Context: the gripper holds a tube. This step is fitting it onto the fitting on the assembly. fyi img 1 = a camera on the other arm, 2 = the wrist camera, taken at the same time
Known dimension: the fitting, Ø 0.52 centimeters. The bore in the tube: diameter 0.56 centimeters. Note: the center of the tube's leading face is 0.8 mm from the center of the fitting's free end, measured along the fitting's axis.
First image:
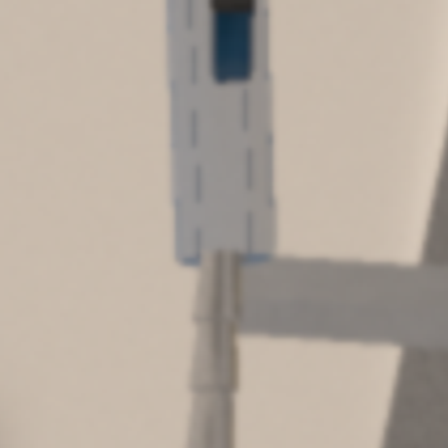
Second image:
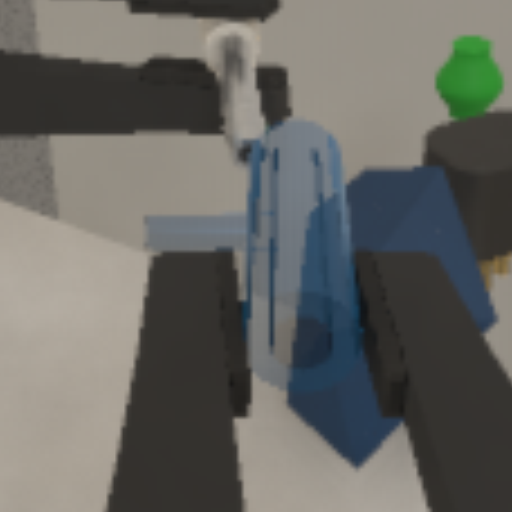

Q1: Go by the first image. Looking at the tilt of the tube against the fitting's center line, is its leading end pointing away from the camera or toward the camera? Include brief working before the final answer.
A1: Leading end at (225, 260)
20 mm back along its center line: (219, 72)
If it were straight, that would be at (235, 77)
The difference has a component of 7.0 px toward the camera
At about 3.62 px/mm, that's 7.0 / 3.62 = 1.9 mm
Its back end leans asin(1.9 / 20) = 5° that way, so its leading end points away from the camera
Answer: Away
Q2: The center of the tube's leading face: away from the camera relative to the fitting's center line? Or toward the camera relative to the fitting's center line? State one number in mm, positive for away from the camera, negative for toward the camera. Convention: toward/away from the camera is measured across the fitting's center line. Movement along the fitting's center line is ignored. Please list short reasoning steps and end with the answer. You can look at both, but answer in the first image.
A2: The first image: leading end at (225, 260), fitting at (220, 255)
The second image: leading end at (295, 161), fitting at (249, 154)
Let g be the gap along the axis, d the offset away from the first image's camera, and s the offset to the right in the first image
s ≈ 0.5 mm
In the first image it looks -0.5 mm out along the axis: 0.97 g - 0.25 d = -0.5
In the second image it looks 5.1 mm across the axis (right is positive): 0.99 d - 0.17 s = 5.1
Solving: g = 0.8 mm, d = 5.2 mm
Answer: 5.2
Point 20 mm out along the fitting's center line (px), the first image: (230, 66)
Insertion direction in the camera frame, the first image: [-0.06, 1.00, -0.06]
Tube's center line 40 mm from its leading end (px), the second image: (301, 340)
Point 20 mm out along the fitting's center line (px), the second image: (264, 246)
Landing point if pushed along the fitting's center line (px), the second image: (294, 157)
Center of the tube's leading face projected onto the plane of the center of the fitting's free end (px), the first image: (225, 267)
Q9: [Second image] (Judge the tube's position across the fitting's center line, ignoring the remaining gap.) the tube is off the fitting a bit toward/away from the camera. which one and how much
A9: away, 1.6 mm
